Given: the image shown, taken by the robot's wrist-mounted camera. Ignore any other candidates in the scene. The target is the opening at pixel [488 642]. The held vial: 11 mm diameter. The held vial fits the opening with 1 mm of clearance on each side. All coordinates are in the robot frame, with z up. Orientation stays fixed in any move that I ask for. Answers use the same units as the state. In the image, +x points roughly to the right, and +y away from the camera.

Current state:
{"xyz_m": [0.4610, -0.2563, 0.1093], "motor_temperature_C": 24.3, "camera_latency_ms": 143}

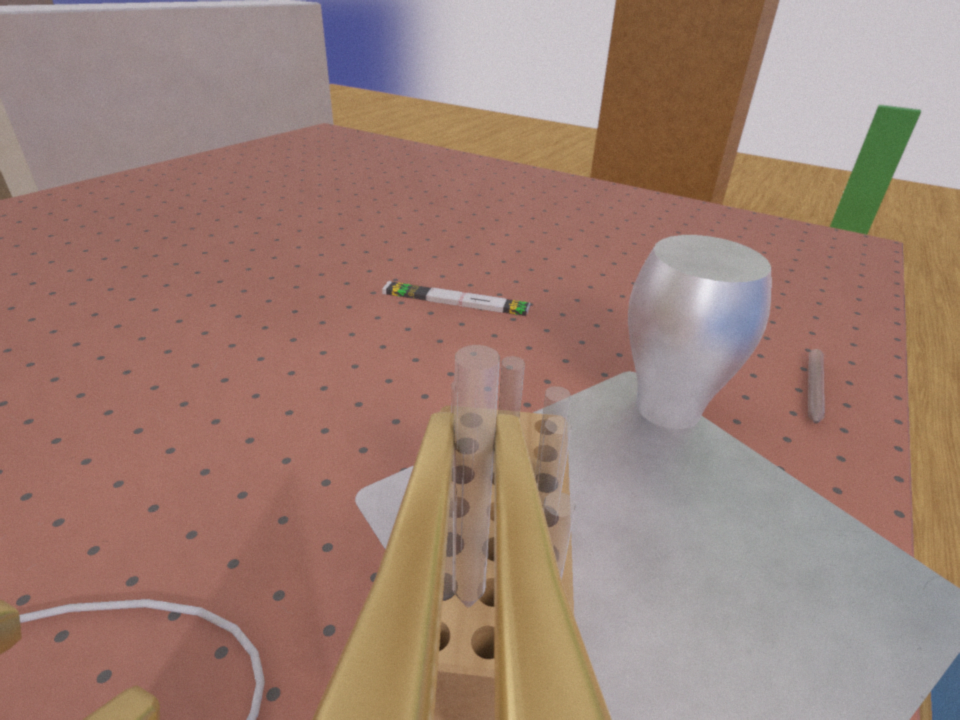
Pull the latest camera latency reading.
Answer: 143 ms
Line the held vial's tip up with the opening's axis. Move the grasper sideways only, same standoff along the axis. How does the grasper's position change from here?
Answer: [0.0084, 0.0021, 0.0000]
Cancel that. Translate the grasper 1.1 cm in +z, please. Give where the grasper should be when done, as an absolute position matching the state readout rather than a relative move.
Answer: [0.4610, -0.2563, 0.1203]
